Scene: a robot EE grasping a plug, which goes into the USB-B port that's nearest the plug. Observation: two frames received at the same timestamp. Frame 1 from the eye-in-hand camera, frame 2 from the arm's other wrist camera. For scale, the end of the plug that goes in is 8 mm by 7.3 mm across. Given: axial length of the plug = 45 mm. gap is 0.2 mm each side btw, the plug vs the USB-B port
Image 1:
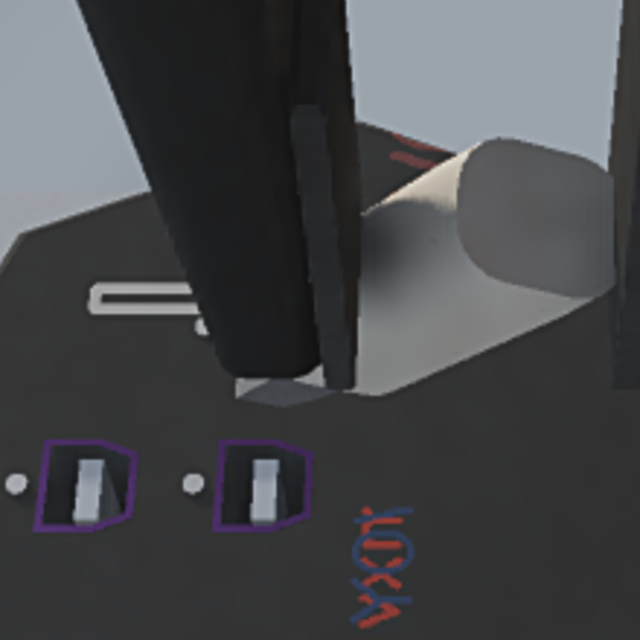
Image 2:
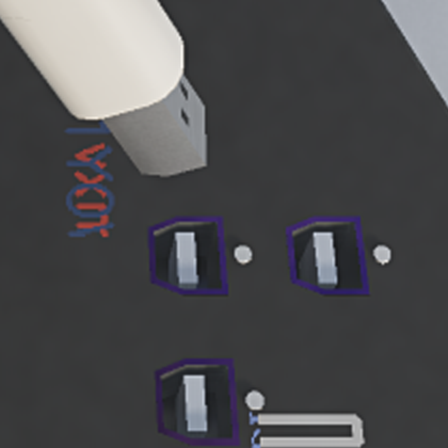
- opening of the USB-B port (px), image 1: (263, 485)
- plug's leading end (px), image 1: (279, 359)
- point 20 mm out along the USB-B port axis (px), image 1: (242, 381)
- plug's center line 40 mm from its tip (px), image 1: (510, 236)
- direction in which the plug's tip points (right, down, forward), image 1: [-0.47, 0.21, 0.86]
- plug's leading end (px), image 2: (174, 145)
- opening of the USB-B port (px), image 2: (187, 255)
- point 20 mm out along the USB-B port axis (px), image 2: (205, 191)
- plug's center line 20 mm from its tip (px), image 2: (91, 26)
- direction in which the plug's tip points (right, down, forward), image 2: [0.47, 0.66, 0.59]
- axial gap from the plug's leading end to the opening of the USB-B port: 27 mm
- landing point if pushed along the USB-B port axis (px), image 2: (153, 238)
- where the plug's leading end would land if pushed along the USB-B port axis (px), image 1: (304, 505)

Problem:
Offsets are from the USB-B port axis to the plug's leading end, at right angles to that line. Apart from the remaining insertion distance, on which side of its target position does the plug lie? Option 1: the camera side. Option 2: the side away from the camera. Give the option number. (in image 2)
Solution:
2

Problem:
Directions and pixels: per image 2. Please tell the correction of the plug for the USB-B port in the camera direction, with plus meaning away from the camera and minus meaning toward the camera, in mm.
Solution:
-1 mm

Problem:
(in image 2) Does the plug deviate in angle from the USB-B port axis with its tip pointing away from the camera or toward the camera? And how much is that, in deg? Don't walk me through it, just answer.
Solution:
toward, 8°

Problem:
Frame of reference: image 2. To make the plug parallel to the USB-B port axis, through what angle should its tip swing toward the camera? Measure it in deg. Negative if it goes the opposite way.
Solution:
-8

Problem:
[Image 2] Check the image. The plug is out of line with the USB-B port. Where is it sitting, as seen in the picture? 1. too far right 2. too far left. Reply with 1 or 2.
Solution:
2

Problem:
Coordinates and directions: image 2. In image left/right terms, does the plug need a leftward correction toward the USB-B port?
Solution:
No

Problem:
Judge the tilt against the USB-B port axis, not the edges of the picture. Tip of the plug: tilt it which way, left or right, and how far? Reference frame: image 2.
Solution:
31° to the left

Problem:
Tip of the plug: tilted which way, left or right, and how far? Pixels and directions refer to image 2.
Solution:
31° to the right

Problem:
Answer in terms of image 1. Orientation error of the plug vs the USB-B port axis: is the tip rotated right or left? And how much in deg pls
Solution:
left, 24°

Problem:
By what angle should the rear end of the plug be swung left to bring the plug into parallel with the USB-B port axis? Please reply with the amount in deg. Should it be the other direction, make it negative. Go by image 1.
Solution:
24

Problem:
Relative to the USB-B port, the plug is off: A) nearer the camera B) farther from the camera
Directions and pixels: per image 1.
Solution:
A

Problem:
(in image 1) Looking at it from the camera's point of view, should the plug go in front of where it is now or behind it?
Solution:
behind
